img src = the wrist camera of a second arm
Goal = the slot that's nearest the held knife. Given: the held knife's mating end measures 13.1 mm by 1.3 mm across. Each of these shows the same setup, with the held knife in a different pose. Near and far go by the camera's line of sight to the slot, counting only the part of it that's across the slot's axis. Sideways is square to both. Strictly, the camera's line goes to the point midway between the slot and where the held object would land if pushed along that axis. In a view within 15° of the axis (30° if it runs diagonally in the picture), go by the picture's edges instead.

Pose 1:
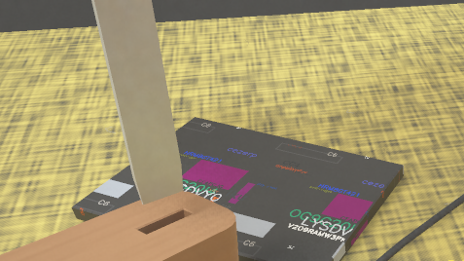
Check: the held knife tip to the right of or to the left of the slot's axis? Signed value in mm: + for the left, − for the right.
-0.2
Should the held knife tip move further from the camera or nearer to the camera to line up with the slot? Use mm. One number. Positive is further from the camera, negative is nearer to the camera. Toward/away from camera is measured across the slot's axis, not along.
2.2
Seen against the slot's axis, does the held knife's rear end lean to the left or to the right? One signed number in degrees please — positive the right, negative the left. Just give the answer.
-2.9
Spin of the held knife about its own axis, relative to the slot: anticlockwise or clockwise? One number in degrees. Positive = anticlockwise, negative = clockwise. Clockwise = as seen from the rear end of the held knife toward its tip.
-8.8

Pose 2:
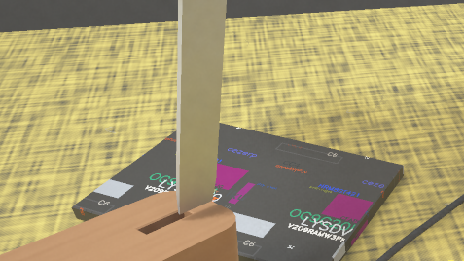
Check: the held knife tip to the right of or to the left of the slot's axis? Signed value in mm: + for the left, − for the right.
-8.4
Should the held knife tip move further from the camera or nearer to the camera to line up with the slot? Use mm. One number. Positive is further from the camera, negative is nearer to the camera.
-2.5
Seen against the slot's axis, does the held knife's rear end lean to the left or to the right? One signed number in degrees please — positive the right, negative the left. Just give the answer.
6.1
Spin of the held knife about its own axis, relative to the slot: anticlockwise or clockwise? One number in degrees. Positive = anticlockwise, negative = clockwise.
-0.1

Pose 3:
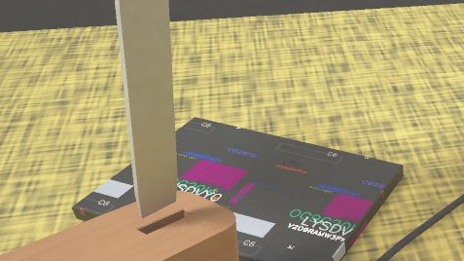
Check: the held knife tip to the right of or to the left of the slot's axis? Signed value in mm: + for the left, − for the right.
1.4
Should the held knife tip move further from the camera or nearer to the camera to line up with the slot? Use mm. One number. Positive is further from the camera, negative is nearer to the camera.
1.0
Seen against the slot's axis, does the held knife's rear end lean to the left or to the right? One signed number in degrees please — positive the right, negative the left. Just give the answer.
3.0
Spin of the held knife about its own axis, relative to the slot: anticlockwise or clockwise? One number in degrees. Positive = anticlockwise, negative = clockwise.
2.7

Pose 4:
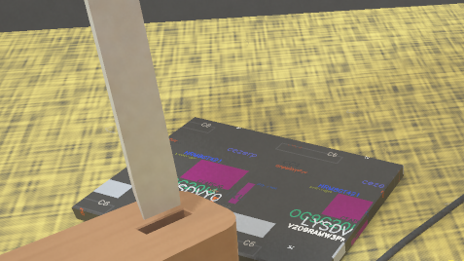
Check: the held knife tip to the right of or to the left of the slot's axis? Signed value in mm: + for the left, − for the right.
0.5
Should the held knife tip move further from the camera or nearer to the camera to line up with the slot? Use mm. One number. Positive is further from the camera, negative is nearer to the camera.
2.7
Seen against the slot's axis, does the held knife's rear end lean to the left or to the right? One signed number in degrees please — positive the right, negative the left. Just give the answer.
-4.3
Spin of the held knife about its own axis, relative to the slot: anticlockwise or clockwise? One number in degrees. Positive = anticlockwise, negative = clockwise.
0.0

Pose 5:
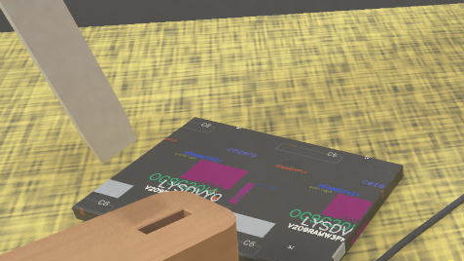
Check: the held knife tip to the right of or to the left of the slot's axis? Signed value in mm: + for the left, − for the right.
8.5
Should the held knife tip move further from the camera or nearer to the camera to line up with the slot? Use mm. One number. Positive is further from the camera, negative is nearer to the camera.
0.7
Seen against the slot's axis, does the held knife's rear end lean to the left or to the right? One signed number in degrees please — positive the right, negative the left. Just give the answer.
-18.4
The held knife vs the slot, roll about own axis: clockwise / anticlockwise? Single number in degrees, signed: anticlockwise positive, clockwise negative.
4.6

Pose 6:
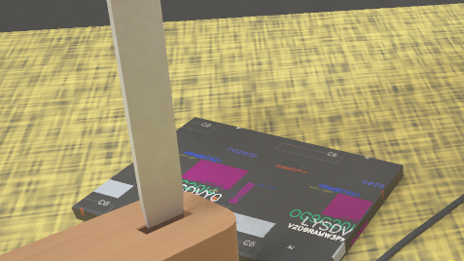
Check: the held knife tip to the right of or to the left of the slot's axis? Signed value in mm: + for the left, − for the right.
0.0
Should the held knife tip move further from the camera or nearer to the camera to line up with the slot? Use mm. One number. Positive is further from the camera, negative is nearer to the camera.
0.0
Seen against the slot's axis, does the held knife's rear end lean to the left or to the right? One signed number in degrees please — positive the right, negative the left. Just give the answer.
0.0
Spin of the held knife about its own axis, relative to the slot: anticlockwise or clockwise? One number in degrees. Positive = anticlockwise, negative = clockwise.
0.0

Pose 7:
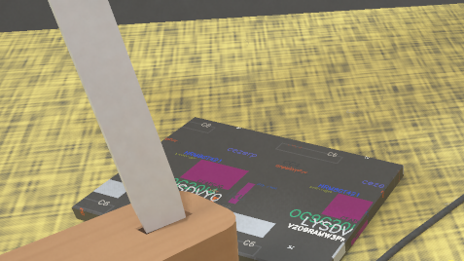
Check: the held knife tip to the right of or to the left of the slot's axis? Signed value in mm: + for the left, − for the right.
0.0
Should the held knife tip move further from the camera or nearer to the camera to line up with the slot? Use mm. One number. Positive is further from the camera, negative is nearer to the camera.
3.7
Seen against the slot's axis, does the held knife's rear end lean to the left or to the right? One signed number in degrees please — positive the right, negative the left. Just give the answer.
-12.0
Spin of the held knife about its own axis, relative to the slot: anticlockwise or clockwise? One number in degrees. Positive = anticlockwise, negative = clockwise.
-9.5
